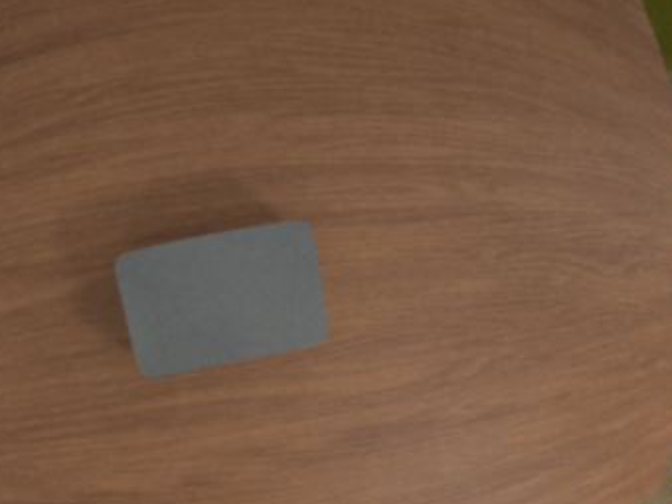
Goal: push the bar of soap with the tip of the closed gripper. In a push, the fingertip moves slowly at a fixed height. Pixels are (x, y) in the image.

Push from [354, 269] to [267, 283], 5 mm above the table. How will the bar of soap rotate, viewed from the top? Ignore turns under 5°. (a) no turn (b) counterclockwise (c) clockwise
a
